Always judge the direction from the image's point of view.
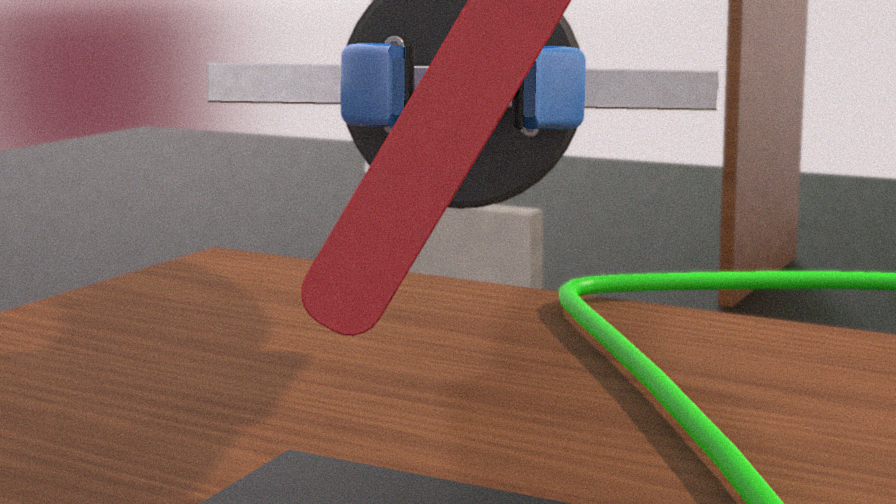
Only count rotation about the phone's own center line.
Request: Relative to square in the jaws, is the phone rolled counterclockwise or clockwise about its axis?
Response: Clockwise
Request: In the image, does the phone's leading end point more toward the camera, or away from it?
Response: Toward
